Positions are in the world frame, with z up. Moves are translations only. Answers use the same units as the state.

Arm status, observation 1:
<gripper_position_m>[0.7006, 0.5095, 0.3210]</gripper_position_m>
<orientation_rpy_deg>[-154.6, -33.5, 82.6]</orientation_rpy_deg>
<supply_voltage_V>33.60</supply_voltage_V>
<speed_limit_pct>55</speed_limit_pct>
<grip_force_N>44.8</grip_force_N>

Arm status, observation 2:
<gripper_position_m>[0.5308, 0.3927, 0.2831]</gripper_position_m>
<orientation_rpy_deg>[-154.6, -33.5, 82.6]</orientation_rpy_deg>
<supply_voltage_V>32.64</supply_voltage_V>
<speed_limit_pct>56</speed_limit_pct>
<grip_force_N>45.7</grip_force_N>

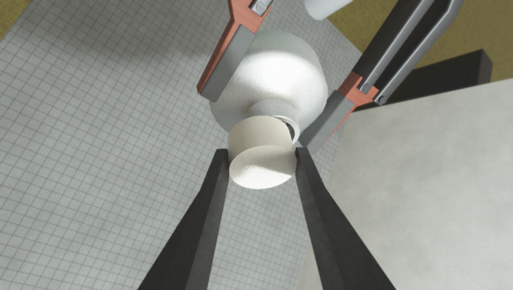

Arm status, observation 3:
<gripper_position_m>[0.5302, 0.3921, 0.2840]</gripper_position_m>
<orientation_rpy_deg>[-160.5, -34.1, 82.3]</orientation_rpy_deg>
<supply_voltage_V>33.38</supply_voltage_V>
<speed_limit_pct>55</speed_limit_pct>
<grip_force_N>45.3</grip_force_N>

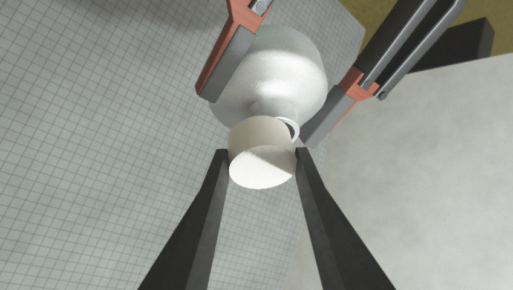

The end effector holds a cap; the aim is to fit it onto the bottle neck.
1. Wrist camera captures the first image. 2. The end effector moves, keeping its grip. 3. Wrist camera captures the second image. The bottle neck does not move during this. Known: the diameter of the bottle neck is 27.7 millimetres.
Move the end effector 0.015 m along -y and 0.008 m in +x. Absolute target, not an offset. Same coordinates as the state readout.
[0.5382, 0.3771, 0.2840]

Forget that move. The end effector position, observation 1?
[0.7006, 0.5095, 0.3210]
